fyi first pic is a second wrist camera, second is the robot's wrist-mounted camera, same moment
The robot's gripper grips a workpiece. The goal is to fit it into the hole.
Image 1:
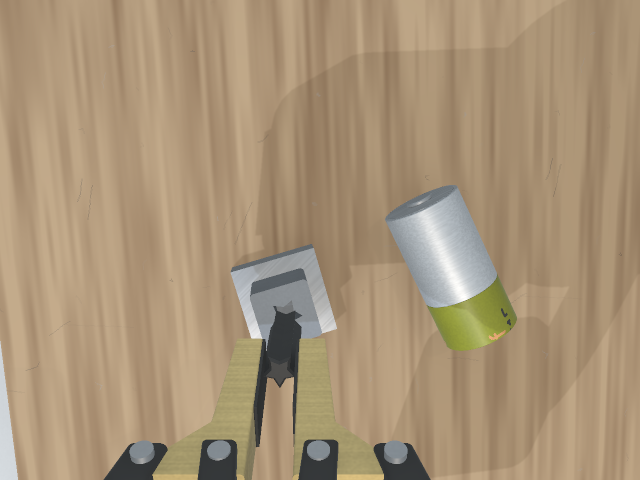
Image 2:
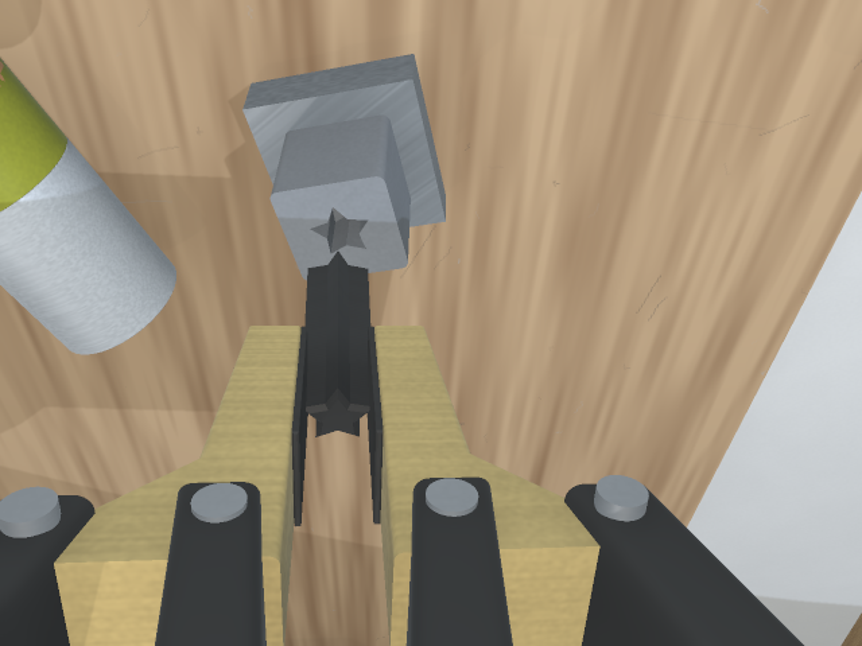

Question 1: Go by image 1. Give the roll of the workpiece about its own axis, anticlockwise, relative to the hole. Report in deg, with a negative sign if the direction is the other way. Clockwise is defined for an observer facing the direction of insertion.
-16
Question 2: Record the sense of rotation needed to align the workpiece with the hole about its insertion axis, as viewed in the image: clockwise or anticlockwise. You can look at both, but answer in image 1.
anticlockwise
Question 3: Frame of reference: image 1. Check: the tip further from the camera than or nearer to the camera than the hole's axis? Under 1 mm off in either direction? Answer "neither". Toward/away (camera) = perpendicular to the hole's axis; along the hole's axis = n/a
neither
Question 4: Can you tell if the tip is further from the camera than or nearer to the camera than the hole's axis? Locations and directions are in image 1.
nearer
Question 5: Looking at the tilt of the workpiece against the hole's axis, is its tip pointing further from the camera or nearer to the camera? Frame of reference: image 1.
nearer
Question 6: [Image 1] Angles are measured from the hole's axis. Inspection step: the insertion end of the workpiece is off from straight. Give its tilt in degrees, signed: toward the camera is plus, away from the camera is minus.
6°
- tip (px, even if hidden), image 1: x=286, y=321
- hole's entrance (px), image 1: x=286, y=315
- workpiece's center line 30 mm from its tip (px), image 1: x=279, y=369
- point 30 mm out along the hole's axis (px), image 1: x=289, y=347
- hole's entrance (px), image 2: x=341, y=232
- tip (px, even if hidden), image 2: x=338, y=273
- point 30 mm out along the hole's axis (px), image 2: x=322, y=371
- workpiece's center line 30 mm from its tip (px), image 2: x=337, y=412
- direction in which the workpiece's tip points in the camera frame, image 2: [-0.09, -0.63, 0.77]
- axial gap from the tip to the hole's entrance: 9 mm
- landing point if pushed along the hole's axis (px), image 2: x=343, y=235
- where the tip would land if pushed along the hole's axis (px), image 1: x=285, y=313
